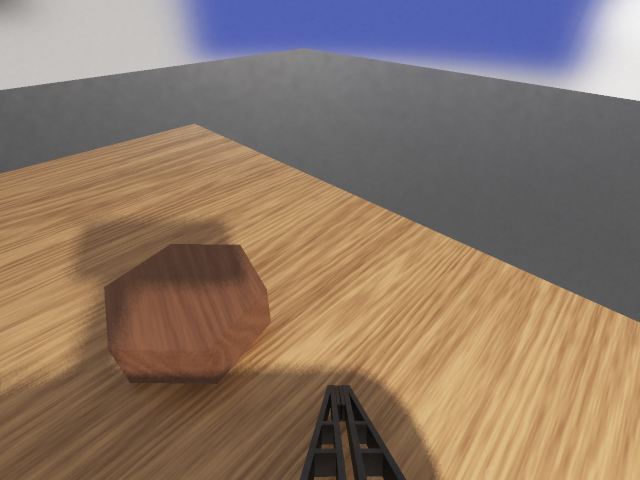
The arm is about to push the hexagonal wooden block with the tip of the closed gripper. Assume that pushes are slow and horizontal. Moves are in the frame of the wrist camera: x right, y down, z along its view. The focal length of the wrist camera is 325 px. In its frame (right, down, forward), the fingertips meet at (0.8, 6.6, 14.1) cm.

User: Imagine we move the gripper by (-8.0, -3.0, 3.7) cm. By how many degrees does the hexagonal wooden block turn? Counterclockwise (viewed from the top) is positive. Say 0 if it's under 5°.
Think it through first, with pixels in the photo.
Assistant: The push goes from (338, 392) to (188, 306).
In the photo, it goes mostly left.
The center of mass is at (191, 305). Projected to the push's height, it's at (193, 310).
The push's line passes through the center of mass.
Pushing left, through the center of mass, slides it with almost no turn.
Answer: 0

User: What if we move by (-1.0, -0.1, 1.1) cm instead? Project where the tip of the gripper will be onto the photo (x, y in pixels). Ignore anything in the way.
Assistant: (314, 378)

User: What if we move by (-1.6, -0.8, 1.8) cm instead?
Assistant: (303, 359)

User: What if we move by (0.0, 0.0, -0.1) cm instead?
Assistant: (338, 393)
